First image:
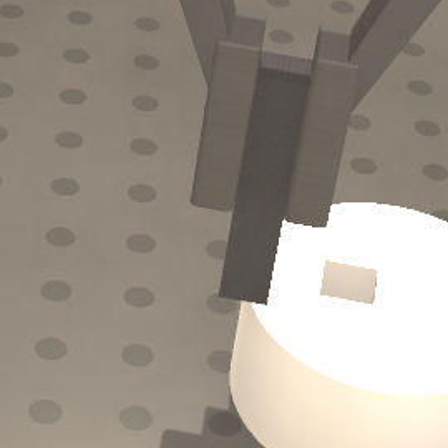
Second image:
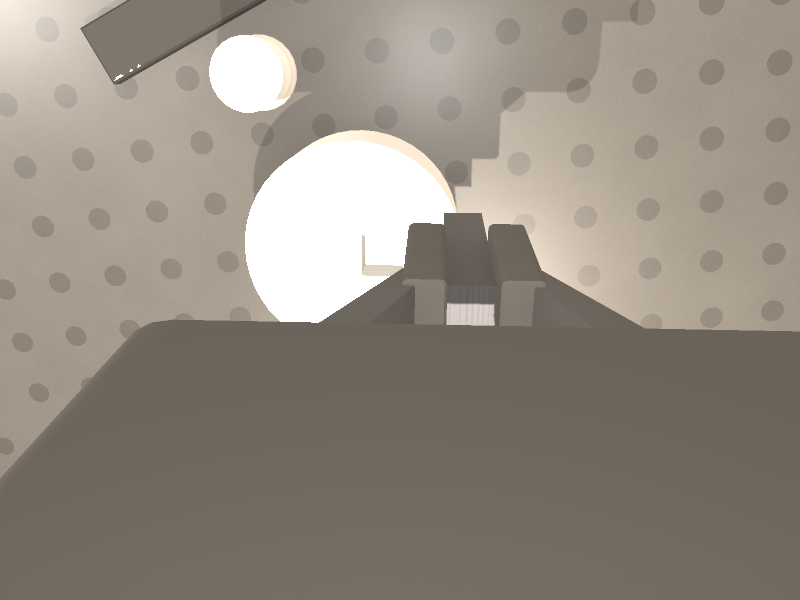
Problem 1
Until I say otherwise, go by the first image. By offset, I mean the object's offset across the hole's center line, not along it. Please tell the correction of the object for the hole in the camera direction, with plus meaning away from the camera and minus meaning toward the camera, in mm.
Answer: +8 mm
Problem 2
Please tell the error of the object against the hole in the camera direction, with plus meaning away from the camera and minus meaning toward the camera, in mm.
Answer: -8 mm
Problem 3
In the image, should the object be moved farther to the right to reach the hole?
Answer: Yes
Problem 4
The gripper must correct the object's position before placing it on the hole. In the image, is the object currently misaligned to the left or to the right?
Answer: To the left
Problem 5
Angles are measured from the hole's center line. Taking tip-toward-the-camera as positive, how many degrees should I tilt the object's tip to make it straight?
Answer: -4 degrees
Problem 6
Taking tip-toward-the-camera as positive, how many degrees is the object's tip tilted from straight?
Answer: 4 degrees
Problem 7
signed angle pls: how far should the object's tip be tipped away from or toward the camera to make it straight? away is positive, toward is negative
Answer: +4°
